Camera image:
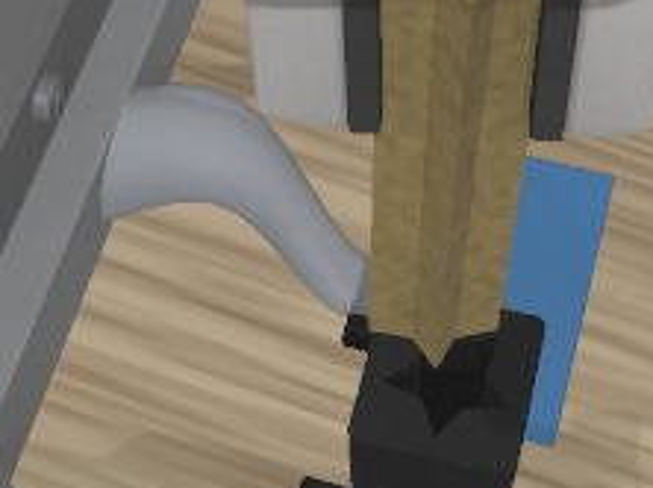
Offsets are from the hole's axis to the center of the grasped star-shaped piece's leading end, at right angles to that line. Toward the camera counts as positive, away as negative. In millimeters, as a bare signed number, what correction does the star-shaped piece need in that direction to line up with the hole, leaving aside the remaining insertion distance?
-0.7
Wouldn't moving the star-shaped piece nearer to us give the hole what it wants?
No
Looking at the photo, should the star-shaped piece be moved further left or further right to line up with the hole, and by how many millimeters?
Further right, 2.0 mm
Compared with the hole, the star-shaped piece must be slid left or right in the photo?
Right
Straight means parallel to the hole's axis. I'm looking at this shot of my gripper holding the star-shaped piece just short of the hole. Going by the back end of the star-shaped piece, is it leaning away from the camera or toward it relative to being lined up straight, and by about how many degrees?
Away from the camera, 7.2°
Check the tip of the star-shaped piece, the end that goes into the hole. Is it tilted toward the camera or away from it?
Toward the camera
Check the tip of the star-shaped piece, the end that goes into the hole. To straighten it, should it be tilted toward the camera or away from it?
Away from it
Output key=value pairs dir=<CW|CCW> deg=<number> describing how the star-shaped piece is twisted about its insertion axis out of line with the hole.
dir=CCW deg=14.7
